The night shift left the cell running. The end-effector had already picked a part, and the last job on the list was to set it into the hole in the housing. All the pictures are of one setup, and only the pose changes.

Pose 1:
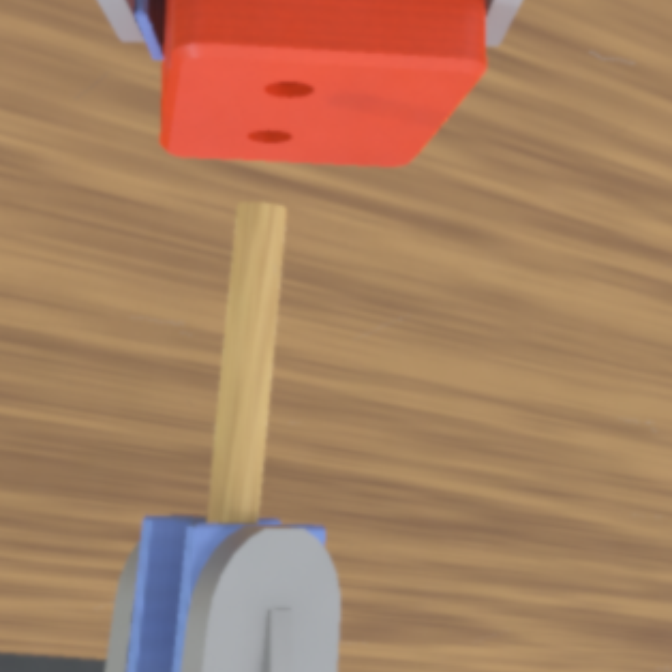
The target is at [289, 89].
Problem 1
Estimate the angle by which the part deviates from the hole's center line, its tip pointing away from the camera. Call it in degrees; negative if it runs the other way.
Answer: -4
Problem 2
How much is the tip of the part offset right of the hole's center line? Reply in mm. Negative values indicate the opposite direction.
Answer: -2.8
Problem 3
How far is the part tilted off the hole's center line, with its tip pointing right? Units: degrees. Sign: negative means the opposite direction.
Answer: 5
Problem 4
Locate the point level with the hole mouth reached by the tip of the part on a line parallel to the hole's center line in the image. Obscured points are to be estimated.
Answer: [263, 86]
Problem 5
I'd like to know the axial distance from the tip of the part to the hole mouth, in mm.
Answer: 13.7 mm

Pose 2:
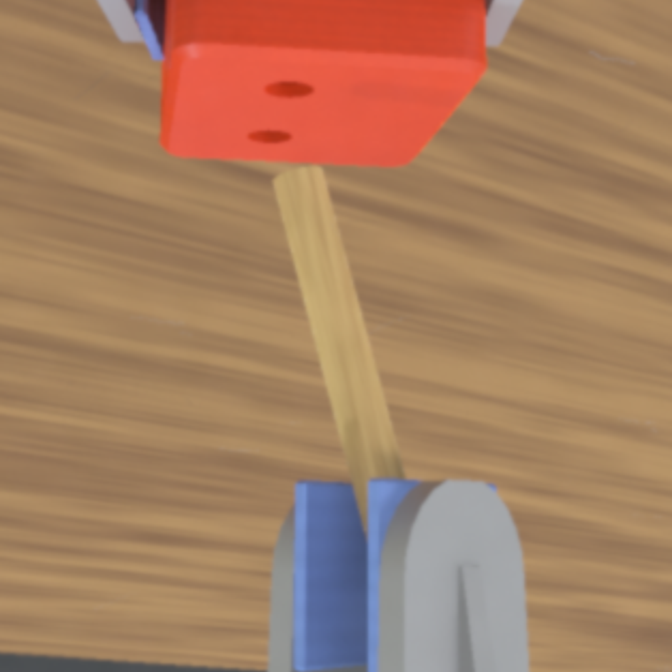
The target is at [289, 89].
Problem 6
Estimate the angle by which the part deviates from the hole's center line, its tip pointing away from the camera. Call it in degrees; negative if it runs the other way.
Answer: 1
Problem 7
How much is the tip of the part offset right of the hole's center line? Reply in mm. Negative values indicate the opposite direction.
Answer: 1.0
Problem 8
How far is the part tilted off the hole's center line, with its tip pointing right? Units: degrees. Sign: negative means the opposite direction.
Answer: -15
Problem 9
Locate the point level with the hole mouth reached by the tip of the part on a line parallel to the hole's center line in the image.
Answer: [298, 78]
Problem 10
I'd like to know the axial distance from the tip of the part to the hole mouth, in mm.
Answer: 10.9 mm

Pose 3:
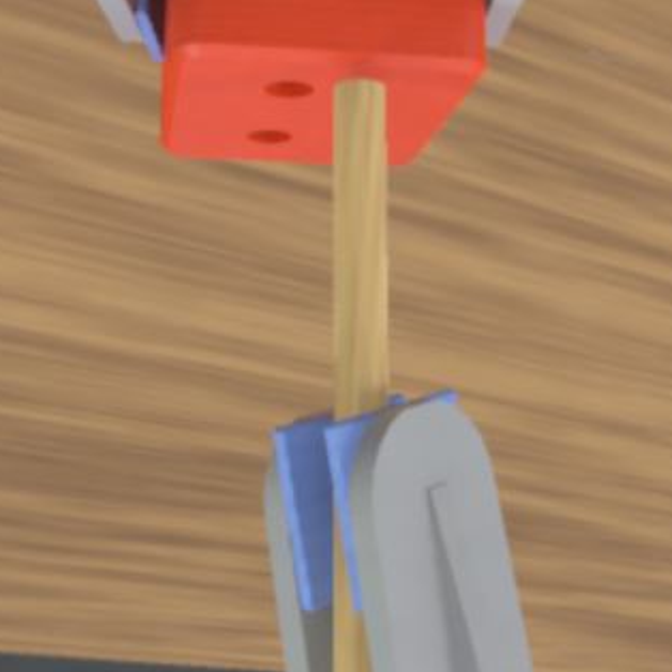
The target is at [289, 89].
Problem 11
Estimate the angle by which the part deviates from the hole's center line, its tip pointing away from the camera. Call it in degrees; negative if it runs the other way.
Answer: 0
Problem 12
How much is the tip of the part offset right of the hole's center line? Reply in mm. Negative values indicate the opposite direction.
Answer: 7.6
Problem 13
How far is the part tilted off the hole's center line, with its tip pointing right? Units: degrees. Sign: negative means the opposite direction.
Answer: 0
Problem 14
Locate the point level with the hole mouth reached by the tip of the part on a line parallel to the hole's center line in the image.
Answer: [359, 66]
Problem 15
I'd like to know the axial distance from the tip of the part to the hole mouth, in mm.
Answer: 2.4 mm

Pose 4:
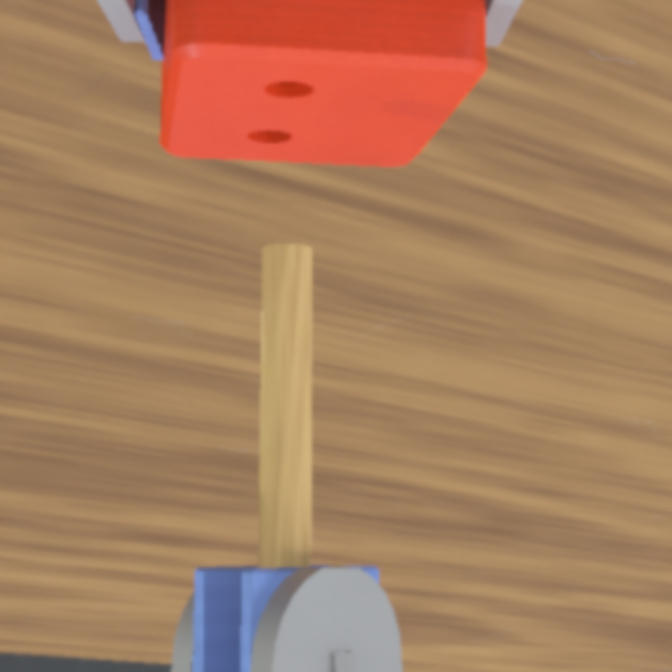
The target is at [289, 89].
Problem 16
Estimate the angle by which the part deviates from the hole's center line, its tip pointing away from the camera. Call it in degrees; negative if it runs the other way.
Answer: 0
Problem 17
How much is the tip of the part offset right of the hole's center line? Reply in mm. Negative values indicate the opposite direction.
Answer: 0.0
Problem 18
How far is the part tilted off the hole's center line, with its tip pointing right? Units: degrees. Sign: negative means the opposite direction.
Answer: 0
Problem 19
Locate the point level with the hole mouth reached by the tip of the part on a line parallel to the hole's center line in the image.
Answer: [289, 89]
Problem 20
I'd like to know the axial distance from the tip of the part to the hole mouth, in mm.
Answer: 18.1 mm

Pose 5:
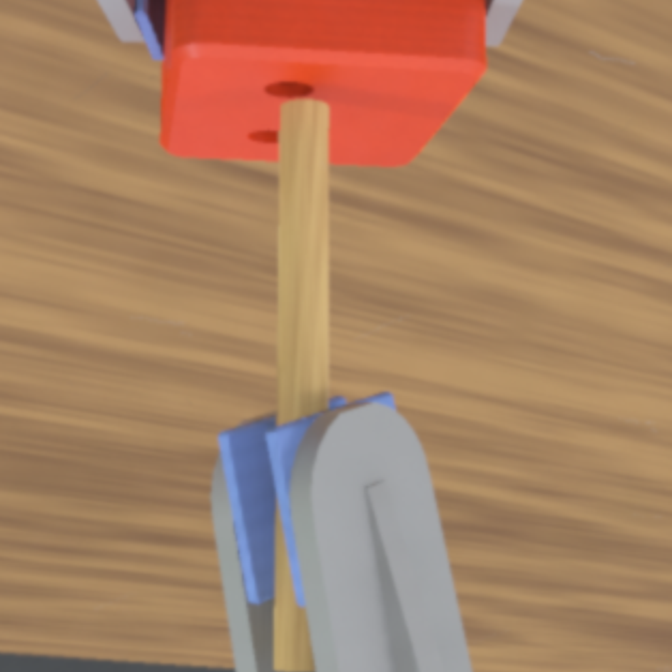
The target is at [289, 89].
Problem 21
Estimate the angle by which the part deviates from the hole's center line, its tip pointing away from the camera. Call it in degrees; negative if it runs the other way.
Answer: 0
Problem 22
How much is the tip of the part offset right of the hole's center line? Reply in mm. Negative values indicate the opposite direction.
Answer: 1.7
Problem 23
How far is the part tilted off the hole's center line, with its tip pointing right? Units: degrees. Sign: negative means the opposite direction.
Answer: 0
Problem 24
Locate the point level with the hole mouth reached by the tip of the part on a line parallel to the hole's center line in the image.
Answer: [304, 89]
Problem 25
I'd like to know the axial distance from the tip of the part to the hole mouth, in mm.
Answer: 2.1 mm

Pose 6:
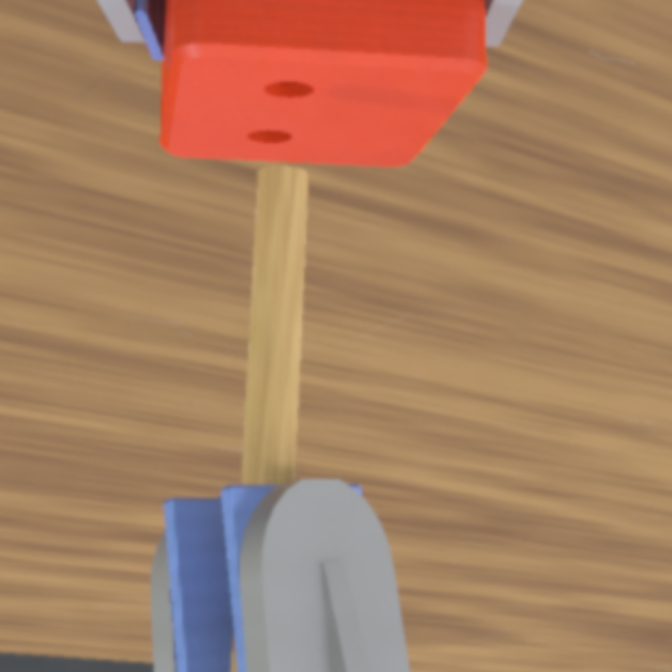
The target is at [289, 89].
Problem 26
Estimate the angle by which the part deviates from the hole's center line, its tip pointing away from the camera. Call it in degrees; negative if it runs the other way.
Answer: 2
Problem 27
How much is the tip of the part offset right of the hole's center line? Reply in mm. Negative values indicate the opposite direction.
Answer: -0.5
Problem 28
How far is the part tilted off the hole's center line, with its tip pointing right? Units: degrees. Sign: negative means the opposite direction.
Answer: 2
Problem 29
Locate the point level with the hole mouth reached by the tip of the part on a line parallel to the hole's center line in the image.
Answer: [284, 81]
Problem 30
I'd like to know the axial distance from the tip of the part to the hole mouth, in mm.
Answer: 10.4 mm

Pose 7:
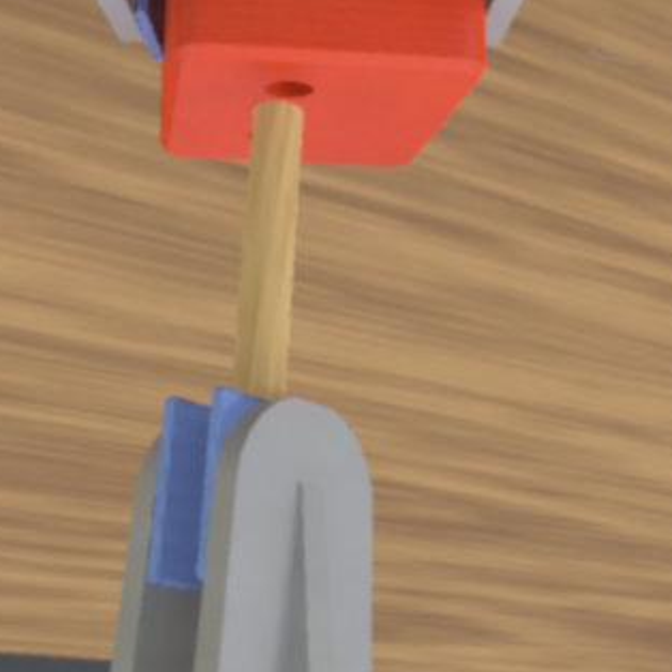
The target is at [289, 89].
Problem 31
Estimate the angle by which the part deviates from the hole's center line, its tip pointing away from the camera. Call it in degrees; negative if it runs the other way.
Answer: 9
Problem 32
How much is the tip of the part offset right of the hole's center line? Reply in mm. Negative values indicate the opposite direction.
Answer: -1.1
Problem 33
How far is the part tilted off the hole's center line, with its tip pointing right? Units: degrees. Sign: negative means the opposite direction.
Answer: 3
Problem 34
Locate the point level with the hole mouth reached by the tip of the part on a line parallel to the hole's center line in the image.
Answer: [279, 85]
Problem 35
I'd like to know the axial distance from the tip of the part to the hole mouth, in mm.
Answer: 3.1 mm

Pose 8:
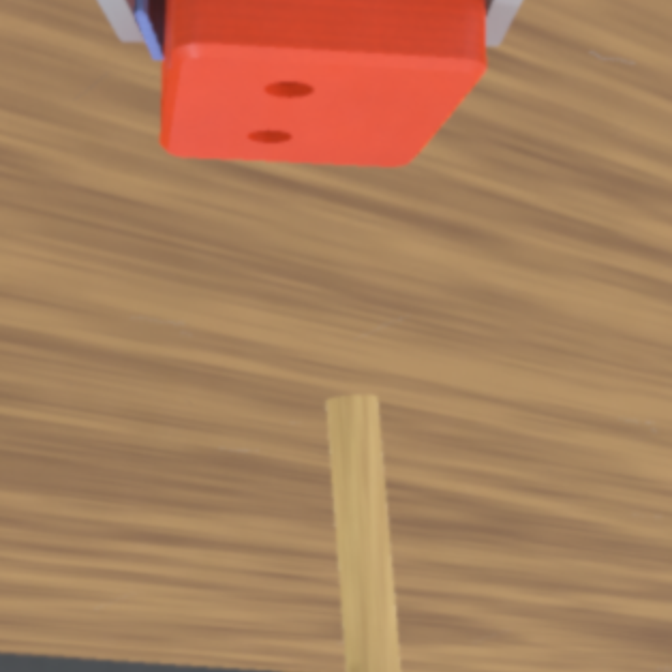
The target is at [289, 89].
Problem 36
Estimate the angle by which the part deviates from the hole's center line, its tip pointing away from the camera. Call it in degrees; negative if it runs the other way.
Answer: 3
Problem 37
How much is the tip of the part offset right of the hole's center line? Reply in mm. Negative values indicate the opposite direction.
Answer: 7.0
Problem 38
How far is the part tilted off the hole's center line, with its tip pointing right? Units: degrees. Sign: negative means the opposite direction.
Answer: -4
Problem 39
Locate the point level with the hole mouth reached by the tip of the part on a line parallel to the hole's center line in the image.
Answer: [351, 86]
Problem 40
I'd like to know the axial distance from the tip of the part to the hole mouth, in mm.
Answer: 34.5 mm
